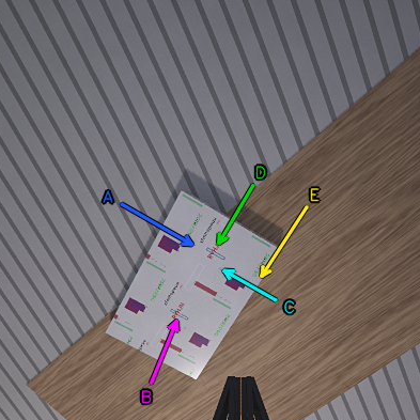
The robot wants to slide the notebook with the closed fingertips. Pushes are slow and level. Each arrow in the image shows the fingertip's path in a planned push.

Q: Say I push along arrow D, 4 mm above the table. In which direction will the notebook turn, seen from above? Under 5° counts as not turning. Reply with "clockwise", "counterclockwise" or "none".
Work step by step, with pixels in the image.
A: The push goes from [253, 185] to [218, 243].
In the image, it goes mostly down.
The center of mass is at [190, 290].
The push's line passes through the center of mass.
Pushing down, through the center of mass, slides it with almost no turn.
Answer: none
